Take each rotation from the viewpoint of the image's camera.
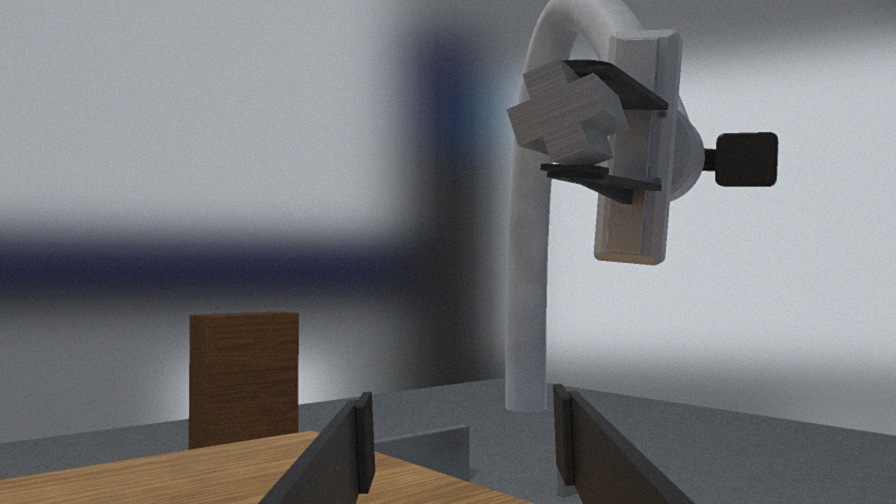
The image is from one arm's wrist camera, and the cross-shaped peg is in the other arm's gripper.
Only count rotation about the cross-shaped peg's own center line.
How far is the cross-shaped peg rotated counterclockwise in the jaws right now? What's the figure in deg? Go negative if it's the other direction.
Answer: +23
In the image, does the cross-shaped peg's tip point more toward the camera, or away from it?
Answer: toward
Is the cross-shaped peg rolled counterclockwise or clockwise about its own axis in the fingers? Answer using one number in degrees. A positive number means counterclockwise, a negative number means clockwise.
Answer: +23
